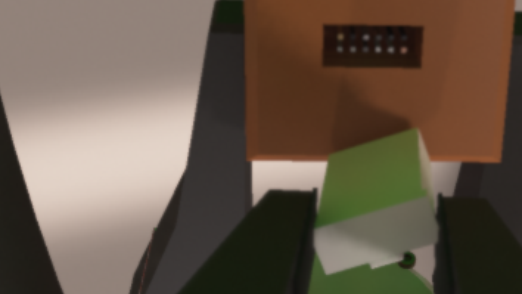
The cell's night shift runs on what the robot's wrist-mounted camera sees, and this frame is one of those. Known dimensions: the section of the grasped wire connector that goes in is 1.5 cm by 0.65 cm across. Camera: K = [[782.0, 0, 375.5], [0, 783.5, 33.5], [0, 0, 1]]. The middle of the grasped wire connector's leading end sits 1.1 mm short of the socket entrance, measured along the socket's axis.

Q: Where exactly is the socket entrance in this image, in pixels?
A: (372, 46)

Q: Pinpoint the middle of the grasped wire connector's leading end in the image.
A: (379, 158)

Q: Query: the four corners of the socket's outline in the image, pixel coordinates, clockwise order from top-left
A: (323, 23), (423, 25), (421, 68), (322, 67)

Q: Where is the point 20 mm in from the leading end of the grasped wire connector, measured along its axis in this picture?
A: (376, 223)

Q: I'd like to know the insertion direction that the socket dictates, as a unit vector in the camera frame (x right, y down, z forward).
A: [-0.07, -0.30, 0.95]

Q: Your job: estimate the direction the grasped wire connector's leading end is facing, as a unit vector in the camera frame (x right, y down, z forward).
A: [0.03, -0.29, 0.96]

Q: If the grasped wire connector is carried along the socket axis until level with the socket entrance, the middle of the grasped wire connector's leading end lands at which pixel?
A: (379, 155)

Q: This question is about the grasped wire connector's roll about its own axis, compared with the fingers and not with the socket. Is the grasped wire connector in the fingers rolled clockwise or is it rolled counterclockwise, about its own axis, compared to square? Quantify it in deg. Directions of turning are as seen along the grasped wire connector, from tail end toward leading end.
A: counterclockwise, 21.2°

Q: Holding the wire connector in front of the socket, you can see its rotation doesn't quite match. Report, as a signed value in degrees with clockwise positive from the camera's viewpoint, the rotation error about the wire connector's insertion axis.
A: -21.3 degrees

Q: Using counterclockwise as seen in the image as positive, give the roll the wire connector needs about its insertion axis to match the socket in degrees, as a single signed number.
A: -21.3

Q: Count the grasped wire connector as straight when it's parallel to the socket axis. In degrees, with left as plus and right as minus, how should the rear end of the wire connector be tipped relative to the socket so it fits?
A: -5.3°

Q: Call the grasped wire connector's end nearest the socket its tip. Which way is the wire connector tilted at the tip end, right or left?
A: Right

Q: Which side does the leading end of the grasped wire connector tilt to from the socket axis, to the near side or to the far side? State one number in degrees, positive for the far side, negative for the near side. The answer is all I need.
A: 1.2

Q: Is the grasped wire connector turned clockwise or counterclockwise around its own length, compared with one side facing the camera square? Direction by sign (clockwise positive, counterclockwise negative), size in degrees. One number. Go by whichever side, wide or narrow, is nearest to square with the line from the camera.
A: -21.8

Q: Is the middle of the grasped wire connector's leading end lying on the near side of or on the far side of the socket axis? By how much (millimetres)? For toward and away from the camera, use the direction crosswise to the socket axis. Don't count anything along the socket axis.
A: far side, 18.3 mm
